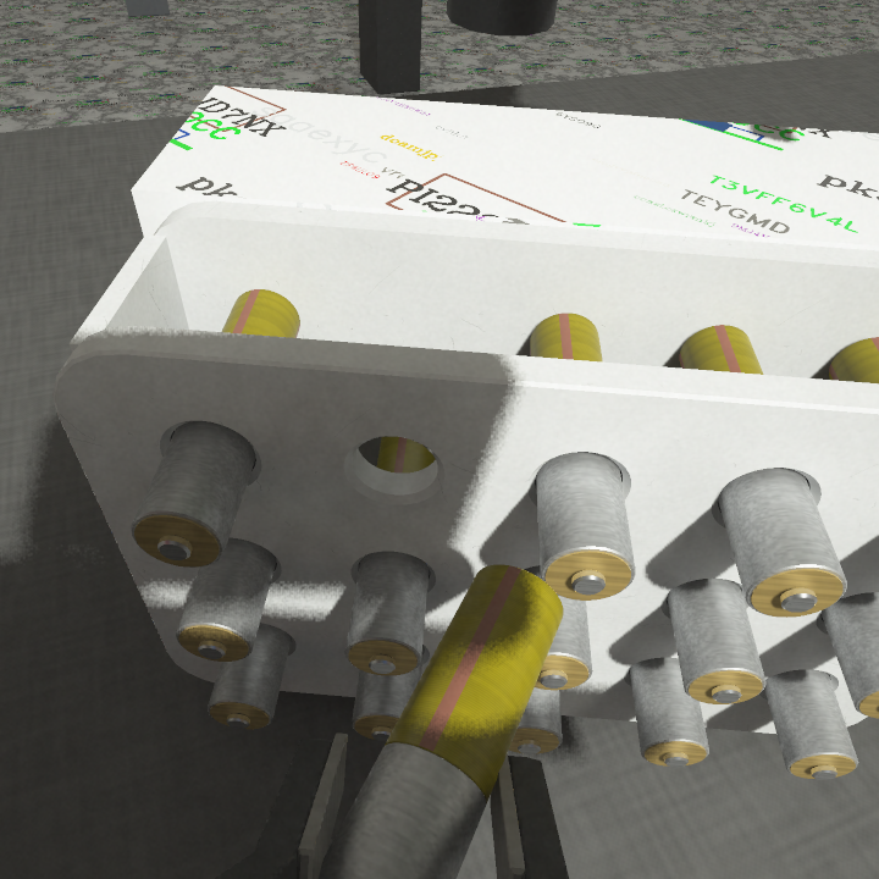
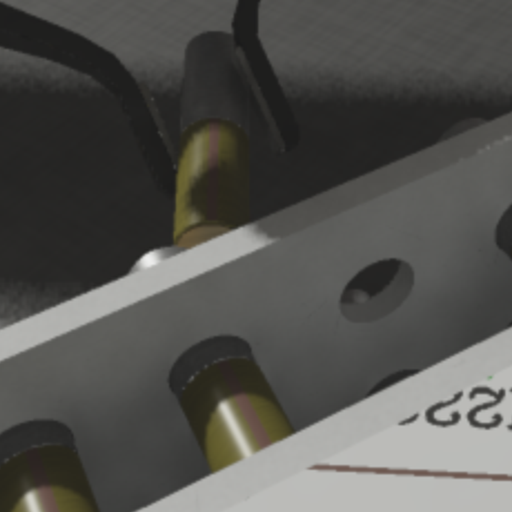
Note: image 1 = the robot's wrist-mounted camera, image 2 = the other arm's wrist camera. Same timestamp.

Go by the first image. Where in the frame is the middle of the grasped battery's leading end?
[519, 595]
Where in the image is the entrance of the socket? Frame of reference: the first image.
[394, 472]
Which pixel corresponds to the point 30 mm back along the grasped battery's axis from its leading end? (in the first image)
[391, 866]
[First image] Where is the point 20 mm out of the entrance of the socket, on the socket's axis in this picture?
[373, 611]
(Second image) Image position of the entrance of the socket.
[361, 268]
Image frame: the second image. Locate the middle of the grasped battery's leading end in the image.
[211, 249]
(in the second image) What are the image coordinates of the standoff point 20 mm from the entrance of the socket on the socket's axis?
[300, 181]
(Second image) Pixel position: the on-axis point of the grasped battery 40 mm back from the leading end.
[216, 69]
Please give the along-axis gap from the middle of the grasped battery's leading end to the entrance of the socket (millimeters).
16 mm
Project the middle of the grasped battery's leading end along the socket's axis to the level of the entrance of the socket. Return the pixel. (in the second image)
[254, 323]
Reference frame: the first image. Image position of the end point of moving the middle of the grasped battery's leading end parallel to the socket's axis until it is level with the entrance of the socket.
[517, 489]
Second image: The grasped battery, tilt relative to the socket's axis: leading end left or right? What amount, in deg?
left, 22°
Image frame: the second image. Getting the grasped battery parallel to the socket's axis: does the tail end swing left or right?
left
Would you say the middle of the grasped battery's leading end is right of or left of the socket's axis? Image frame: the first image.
right
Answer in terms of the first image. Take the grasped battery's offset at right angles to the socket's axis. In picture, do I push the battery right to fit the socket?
No
